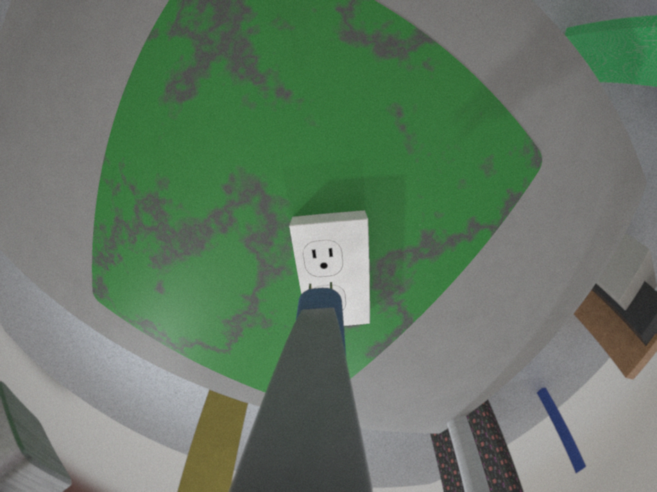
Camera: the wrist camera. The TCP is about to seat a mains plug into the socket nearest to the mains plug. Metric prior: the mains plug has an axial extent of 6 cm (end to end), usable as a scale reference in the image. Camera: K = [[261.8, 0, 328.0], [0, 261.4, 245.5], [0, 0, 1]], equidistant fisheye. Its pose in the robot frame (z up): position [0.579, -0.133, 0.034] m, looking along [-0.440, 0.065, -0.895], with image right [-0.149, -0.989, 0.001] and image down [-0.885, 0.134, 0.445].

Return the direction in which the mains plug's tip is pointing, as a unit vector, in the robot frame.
[0.00, 0.00, -1.00]
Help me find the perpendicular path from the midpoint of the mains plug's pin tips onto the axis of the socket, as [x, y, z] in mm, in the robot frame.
[0.2, 0.0, 0.0]
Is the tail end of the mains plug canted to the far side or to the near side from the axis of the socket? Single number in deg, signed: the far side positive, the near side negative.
0.0
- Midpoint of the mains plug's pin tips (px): (322, 293)
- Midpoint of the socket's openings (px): (323, 259)
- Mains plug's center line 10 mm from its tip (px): (321, 303)
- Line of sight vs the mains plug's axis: 36.7°
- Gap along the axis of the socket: 43.4 mm
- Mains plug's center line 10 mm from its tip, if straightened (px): (321, 303)
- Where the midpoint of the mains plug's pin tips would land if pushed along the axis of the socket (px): (323, 259)
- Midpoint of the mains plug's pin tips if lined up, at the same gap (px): (322, 292)
